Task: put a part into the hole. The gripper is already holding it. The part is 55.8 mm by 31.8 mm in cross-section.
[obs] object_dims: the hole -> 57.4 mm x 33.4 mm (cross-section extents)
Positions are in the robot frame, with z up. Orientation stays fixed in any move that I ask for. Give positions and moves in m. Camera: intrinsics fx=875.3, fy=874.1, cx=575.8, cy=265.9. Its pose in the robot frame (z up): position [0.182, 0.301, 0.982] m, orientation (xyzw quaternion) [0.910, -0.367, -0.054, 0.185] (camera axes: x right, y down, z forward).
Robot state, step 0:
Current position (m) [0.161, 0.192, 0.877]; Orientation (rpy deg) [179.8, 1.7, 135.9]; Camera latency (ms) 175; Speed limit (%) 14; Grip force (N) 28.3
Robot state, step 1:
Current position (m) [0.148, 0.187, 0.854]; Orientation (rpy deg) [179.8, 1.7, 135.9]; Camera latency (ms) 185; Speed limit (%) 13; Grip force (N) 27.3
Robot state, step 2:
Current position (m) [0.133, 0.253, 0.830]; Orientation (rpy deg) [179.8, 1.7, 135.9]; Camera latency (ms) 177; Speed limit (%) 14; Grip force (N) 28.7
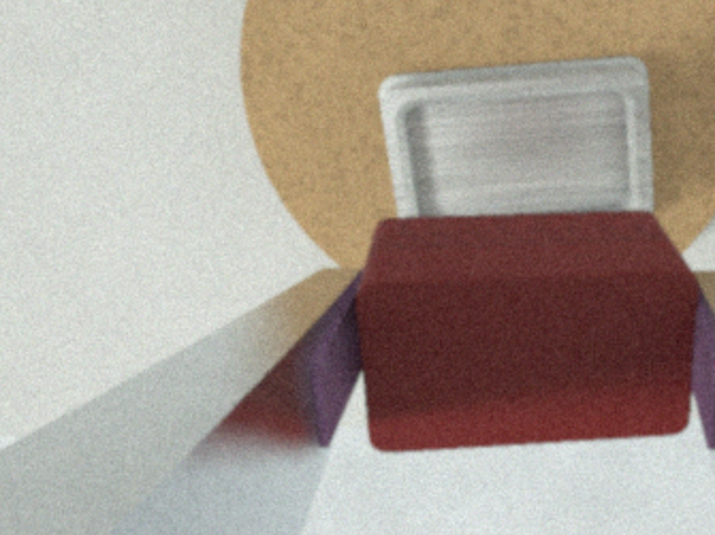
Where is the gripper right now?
[0.133, 0.253, 0.830]

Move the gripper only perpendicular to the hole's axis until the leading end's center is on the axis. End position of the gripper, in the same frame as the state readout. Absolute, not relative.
[0.139, 0.261, 0.830]

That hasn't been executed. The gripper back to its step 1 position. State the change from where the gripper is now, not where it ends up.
[0.015, -0.066, 0.024]

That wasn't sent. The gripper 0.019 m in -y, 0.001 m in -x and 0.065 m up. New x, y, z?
[0.132, 0.234, 0.895]
